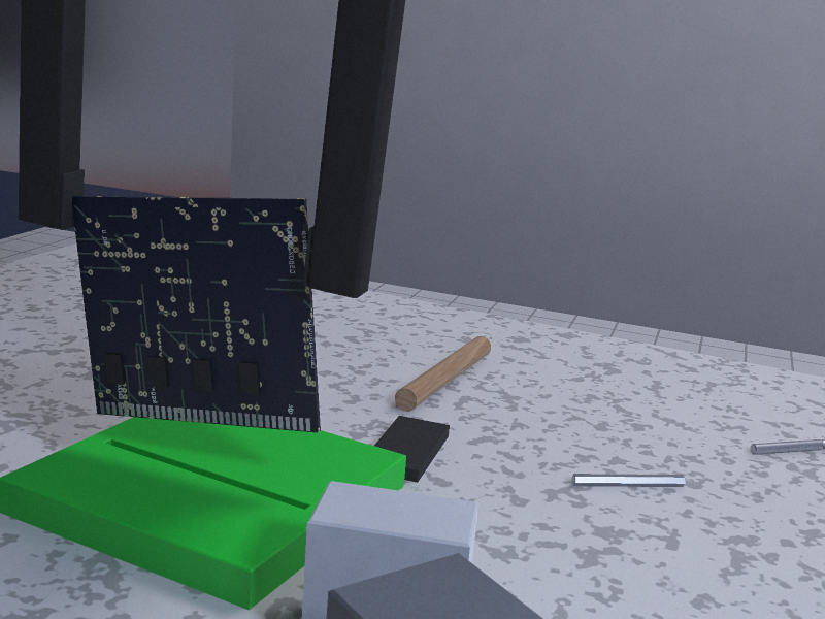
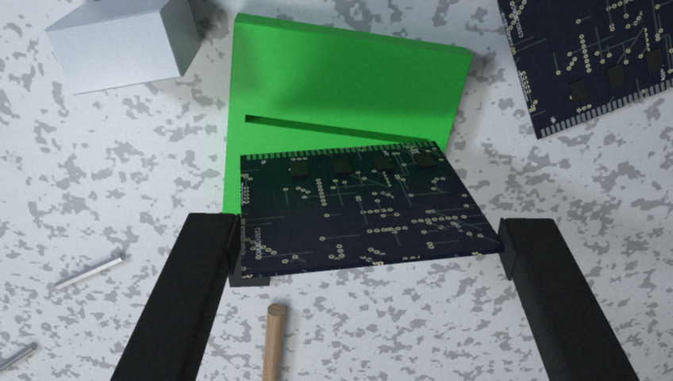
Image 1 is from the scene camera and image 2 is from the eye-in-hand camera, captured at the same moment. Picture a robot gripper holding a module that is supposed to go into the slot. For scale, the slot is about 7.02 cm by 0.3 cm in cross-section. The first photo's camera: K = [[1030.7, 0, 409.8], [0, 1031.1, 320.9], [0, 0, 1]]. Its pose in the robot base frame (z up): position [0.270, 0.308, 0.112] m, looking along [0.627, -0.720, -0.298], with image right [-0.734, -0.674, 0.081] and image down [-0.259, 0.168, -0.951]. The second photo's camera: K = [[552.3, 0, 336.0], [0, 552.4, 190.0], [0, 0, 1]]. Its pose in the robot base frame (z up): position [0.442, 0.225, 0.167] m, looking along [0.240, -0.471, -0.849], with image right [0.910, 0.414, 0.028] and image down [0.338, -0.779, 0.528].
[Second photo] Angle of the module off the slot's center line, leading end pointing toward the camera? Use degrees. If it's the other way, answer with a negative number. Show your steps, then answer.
Leading end at (339,149)
50 mm back along its center line: (368,234)
If it were straight, that would be at (345,234)
The difference has a component of 2.0 px away from the camera
At about 2.94 px/mm, that's 2.0 / 2.94 = 0.7 mm
Its back end leans asin(0.7 / 50) = 1° that way, so its leading end points toward the camera
Answer: +1

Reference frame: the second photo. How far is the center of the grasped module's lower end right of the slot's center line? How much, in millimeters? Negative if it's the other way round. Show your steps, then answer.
Leading end at (339,149), slot at (339,131)
Gap along the axis ≈ 15.5 mm
Pushed straight in, it lands at (338,130)
Its miss has a component of 1.3 px left
Scale that way ≈ 2.67 px/mm
Offset = 1.3 / 2.67 = 0.5 mm
Answer: -0.5

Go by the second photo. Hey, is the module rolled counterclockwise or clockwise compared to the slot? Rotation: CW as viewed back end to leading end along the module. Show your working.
Across its leading end, its midline runs from (244,156) to (431,142)
Matched to the slot, that would run from (244,142) to (428,156)
So it's rolled about 9° counterclockwise
Answer: counterclockwise

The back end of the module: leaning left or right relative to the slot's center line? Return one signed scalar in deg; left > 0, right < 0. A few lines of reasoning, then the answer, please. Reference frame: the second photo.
Leading end at (339,149)
50 mm back along its center line: (368,234)
If it were straight, that would be at (345,234)
The difference has a component of 22.5 px right
At about 3.65 px/mm, that's 22.5 / 3.65 = 6.2 mm
Its back end leans asin(6.2 / 50) = 7° that way, so its leading end points left
Answer: -7
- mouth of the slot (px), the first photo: (202,472)
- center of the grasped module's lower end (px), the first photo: (205,422)
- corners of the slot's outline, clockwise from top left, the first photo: (104,442), (111,439), (310,504), (304,508)
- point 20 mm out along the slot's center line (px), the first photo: (204,406)
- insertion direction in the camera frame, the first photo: [-0.08, 0.95, 0.30]
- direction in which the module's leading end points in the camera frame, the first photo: [0.03, 0.97, 0.26]
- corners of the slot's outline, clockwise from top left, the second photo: (245,114), (431,139), (429,146), (245,122)
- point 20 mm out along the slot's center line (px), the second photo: (341,156)
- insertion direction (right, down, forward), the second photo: [-0.03, -0.53, 0.85]
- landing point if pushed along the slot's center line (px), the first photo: (203,472)
